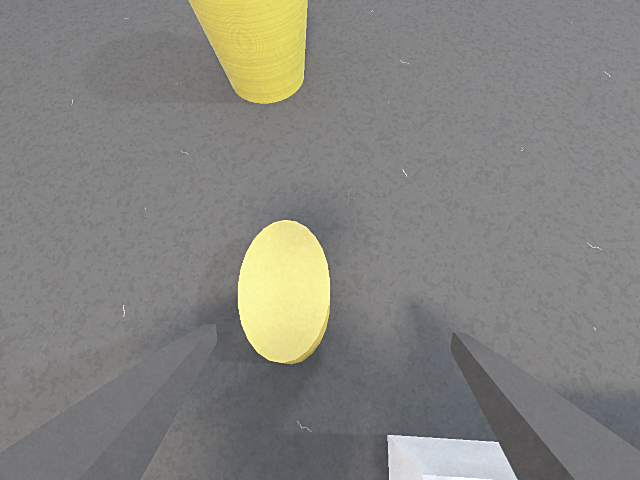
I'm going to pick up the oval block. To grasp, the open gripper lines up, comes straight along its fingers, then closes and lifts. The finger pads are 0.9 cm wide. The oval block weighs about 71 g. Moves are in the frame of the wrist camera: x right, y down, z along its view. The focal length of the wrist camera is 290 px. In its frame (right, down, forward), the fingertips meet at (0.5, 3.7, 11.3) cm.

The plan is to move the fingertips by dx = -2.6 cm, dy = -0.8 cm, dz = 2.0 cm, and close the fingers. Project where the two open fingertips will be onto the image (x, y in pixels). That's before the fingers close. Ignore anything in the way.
(175, 301) and (372, 307)

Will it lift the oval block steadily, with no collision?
No

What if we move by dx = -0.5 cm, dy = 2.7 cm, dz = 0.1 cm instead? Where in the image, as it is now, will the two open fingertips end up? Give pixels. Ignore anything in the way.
(204, 399) and (437, 409)

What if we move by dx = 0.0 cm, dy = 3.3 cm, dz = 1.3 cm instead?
(227, 398) and (437, 407)
